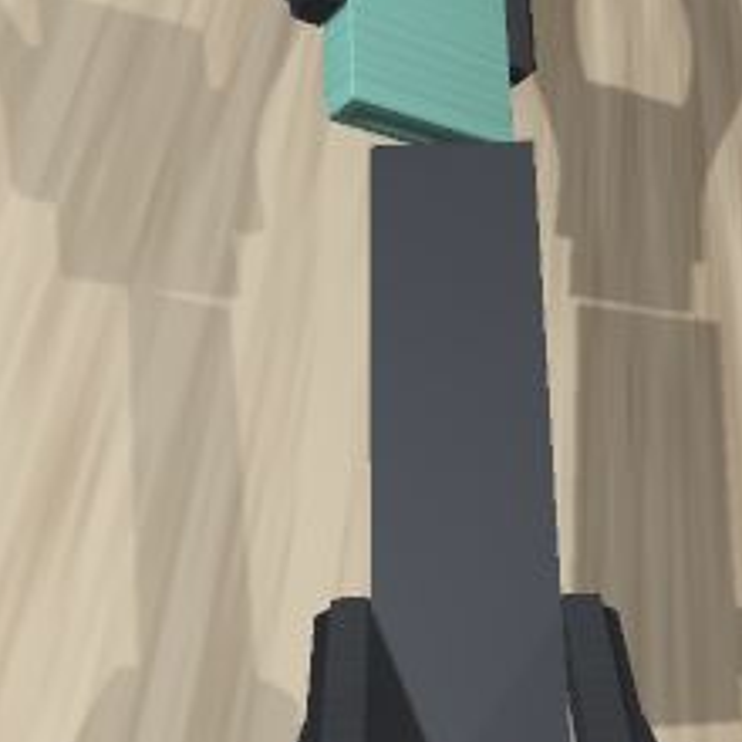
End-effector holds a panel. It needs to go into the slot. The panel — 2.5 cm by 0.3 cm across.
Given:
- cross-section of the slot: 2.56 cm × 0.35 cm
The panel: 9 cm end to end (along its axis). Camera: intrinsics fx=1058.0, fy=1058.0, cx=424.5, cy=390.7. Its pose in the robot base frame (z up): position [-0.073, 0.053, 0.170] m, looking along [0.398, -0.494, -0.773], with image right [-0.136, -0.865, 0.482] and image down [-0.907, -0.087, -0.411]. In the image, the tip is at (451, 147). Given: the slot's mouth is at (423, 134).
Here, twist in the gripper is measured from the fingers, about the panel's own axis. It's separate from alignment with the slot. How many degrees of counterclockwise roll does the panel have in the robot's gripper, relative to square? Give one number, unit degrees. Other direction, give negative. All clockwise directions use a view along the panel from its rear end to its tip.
+2
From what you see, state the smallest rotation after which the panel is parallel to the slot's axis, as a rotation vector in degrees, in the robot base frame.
[-1, -3, 3]
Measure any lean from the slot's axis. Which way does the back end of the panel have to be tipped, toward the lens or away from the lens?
Away from the lens
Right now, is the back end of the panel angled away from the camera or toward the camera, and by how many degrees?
Toward the camera, 4 degrees
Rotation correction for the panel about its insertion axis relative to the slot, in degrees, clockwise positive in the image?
+37
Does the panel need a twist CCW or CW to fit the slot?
It needs a 37° twist CW.
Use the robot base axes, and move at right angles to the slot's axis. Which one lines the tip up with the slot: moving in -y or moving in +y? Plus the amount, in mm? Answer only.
+y, 4.5 mm
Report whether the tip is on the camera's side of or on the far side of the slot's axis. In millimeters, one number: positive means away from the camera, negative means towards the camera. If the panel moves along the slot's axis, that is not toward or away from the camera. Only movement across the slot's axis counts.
+1.9
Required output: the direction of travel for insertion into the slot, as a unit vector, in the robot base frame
[0.98, 0.00, 0.19]
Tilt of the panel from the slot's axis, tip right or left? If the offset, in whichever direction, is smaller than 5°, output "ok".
ok
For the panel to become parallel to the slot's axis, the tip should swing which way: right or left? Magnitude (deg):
left, 1°
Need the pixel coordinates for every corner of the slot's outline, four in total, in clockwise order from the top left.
(344, 117), (357, 107), (495, 149), (481, 158)
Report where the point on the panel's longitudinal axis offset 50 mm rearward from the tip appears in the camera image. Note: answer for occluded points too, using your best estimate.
(461, 465)
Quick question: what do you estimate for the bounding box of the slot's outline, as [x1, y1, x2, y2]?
[344, 107, 495, 158]
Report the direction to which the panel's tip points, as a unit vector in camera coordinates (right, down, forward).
[-0.02, -0.95, 0.31]
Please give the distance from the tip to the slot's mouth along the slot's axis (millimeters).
1.5 mm
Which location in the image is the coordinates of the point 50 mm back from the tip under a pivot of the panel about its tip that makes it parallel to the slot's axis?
(467, 470)
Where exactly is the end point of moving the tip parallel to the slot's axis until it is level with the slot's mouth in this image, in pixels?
(450, 138)
